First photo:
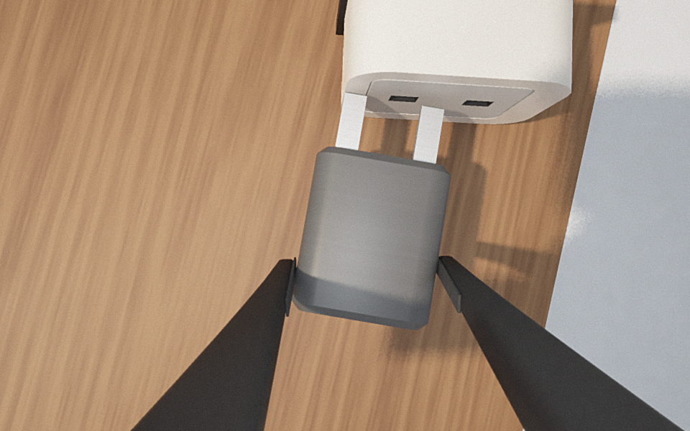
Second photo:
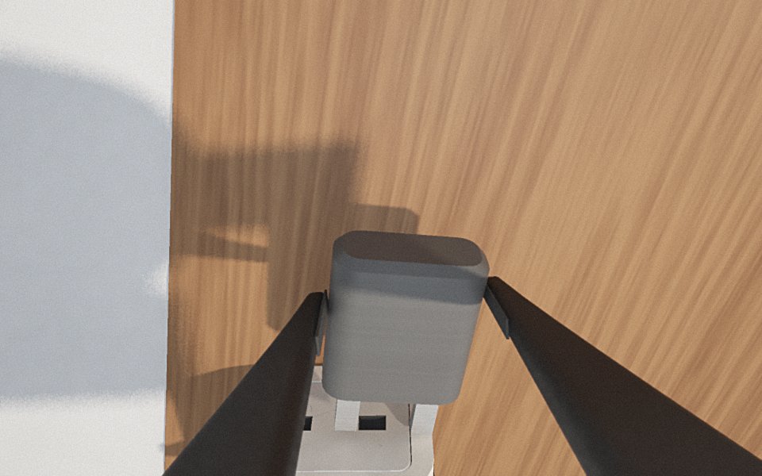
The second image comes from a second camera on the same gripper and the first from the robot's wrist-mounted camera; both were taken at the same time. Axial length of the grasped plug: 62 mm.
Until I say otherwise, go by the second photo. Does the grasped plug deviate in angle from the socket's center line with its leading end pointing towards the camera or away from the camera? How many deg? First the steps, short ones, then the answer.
Leading end at (383, 428)
50 mm back along its center line: (405, 288)
If it were straight, that would be at (380, 286)
The difference has a component of 1.5 px towards the camera
At about 2.33 px/mm, that's 1.5 / 2.33 = 0.6 mm
Its back end leans asin(0.6 / 50) = 1° that way, so its leading end points away from the camera
=> away, 1 degree

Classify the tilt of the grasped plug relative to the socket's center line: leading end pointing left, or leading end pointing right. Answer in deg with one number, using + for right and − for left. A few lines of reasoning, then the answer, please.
Leading end at (383, 428)
50 mm back along its center line: (405, 288)
If it were straight, that would be at (380, 286)
The difference has a component of 25.2 px right
At about 4.0 px/mm, that's 25.2 / 4.0 = 6.3 mm
Its back end leans asin(6.3 / 50) = 7° that way, so its leading end points left
=> -7

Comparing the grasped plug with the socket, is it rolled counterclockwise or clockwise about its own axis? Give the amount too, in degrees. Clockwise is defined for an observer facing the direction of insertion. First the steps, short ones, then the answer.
Across its leading end, its midline runs from (334, 425) to (431, 430)
Matched to the socket, that would run from (334, 423) to (431, 432)
So it's rolled about 3° counterclockwise
=> counterclockwise, 3 degrees

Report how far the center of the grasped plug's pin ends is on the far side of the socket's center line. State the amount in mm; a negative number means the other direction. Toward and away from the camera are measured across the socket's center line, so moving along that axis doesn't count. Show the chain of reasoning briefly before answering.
The second photo: leading end at (383, 428), socket at (335, 423)
The first photo: leading end at (394, 101), socket at (440, 101)
Let g be the gap along the axis, d the offset away from the second photo's camera, and s the offset to the right in the second photo
s ≈ 13.9 mm
In the second photo it looks -2.7 mm out along the axis: 0.69 g + 0.73 d - 0.04 s = -2.7
In the first photo it looks 0.0 mm out along the axis: 0.97 g + 0.26 d - 0.04 s = 0.0
Solving: g = 1.8 mm, d = -4.7 mm
=> -4.7
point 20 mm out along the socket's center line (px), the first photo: (438, 169)
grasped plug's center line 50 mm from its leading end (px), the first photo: (365, 275)
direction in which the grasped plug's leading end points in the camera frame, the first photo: [0.17, -0.98, 0.08]
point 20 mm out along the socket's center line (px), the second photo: (331, 372)
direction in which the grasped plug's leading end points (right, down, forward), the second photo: [-0.11, 0.85, 0.51]
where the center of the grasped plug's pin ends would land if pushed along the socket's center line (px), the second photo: (383, 432)
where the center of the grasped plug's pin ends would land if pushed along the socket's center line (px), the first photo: (394, 94)
